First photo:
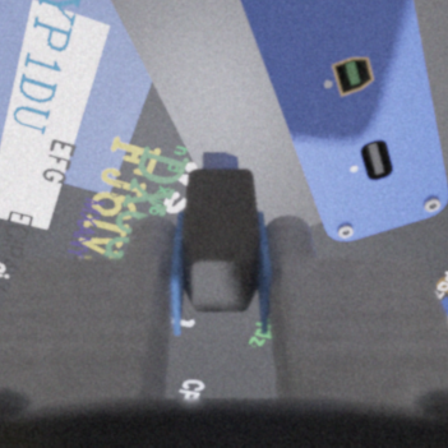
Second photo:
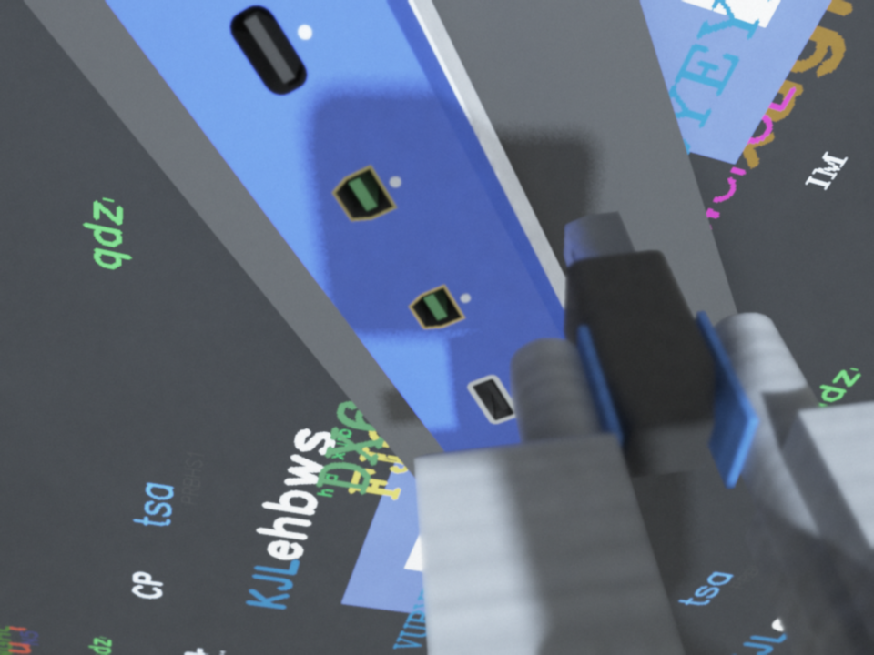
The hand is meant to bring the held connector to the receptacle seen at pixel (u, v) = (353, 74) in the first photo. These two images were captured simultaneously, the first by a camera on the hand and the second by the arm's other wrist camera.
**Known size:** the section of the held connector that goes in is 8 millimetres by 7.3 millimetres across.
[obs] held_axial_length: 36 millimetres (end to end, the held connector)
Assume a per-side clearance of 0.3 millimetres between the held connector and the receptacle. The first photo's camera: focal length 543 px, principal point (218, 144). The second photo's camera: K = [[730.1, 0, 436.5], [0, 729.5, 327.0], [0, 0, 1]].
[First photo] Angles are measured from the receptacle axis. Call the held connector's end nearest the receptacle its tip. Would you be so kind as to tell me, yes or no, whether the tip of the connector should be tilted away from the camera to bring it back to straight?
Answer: No

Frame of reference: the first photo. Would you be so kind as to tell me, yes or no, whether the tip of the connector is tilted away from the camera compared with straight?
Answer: Yes

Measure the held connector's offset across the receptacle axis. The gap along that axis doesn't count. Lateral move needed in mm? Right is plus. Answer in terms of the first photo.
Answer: 35.2 mm

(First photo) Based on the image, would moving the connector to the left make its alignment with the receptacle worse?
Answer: Yes

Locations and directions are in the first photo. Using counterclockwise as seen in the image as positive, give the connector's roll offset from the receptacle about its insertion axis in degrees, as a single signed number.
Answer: -21
